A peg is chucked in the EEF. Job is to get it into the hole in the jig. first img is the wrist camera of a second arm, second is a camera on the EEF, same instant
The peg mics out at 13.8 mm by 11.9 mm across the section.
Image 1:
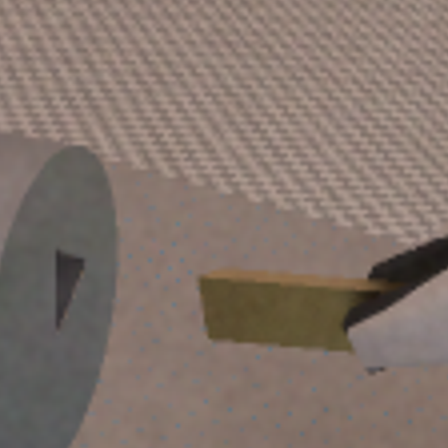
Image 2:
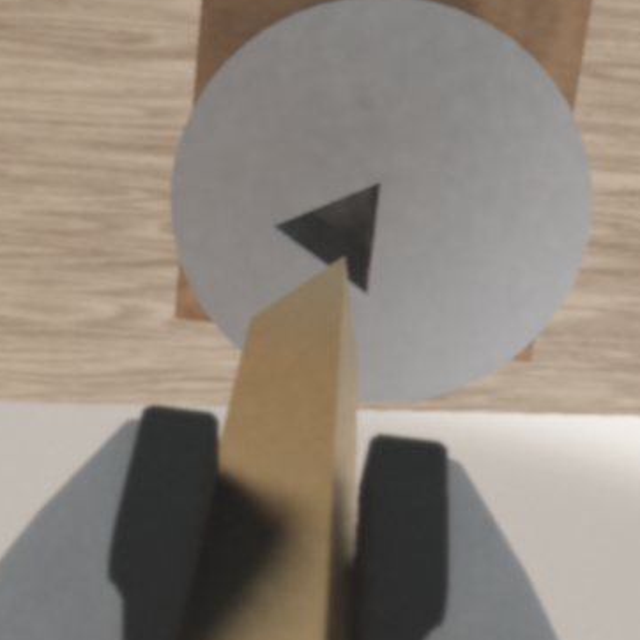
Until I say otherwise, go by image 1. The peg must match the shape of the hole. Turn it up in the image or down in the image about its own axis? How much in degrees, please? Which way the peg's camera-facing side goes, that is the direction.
13° up

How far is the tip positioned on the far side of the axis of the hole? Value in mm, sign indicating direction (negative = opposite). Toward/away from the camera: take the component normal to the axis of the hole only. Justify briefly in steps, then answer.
Image 1: tip at (207, 294), hole at (67, 282)
Image 2: tip at (317, 311), hole at (339, 234)
Let g be the gap along the axis, d the offset away from image 1's camera, and s the offset downward in image 1
s ≈ -2.5 mm
In image 1 it looks 24.2 mm out along the axis: 0.94 g + 0.35 d = 24.2
In image 2 it looks -2.3 mm across the axis (right is positive): -0.84 d + 0.54 s = -2.3
Solving: g = 25.3 mm, d = 1.1 mm
=> 1.1

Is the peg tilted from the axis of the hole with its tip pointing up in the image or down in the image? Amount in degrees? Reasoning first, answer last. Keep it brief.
Tip at (207, 294)
20 mm back along its center line: (317, 303)
If it were straight, that would be at (317, 315)
The difference has a component of 11.6 px up in the image
At about 5.8 px/mm, that's 11.6 / 5.8 = 2.0 mm
Its rear end leans asin(2.0 / 20) = 6° that way, so its tip points down in the image
=> 6° down

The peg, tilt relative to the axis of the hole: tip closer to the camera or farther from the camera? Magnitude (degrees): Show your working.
If it were straight, the peg would be seen about 75° from end-on
It's seen about 72° from end-on
Its rear end leans 75 - 72 = 3° closer to the camera, so its tip points farther from the camera
=> 3° farther

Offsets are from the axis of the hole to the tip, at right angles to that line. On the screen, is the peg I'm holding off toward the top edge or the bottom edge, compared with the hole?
top

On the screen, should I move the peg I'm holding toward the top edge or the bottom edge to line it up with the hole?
bottom

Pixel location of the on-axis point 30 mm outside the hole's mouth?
(228, 313)

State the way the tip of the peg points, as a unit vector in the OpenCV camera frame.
[-0.98, -0.10, 0.18]

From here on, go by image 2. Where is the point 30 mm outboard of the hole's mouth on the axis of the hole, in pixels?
(337, 314)

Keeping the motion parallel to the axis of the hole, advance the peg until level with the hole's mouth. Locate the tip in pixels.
(323, 244)

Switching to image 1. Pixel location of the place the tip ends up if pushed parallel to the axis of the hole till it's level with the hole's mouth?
(71, 268)

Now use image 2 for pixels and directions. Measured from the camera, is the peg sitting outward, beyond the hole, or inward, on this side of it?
Outward

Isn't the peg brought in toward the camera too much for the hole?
No
